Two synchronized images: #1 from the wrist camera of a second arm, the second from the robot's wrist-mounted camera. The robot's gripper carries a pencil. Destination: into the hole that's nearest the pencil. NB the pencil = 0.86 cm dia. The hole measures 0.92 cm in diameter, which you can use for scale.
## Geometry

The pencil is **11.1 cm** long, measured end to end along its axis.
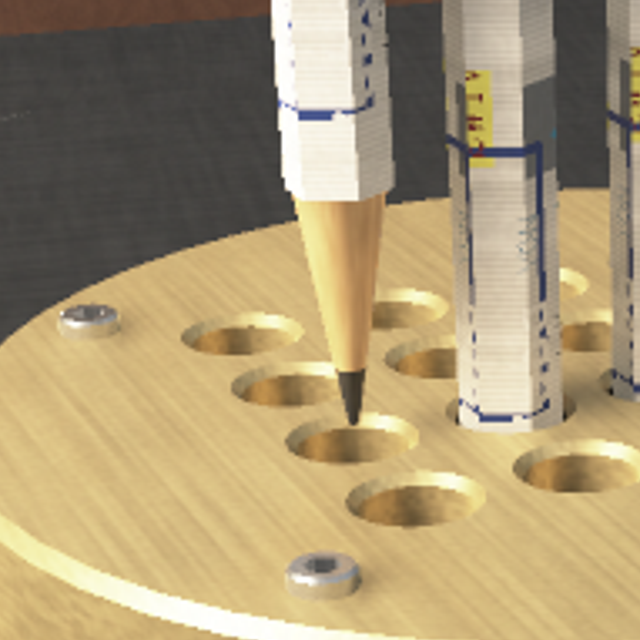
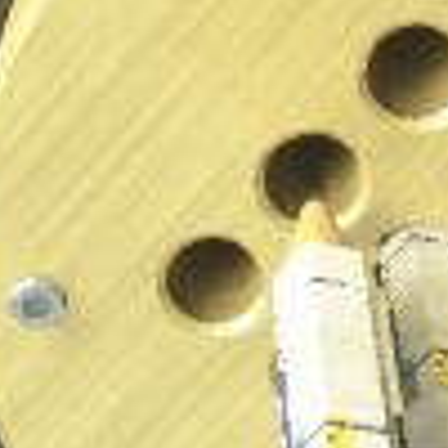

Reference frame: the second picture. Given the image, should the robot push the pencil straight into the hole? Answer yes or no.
Yes. It's lined up and straight, so slide it straight in.
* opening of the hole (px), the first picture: (352, 438)
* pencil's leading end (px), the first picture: (354, 423)
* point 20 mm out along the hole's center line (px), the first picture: (336, 196)
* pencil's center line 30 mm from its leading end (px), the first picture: (330, 48)
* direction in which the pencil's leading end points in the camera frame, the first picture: [0.03, 0.87, 0.49]
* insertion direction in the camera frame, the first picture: [0.03, 0.87, 0.50]
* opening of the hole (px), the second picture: (313, 183)
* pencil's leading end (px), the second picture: (313, 191)
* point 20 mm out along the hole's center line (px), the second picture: (322, 280)
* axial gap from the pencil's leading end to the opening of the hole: 1.3 mm
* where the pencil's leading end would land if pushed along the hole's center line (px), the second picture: (313, 185)
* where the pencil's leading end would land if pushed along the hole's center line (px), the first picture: (355, 438)
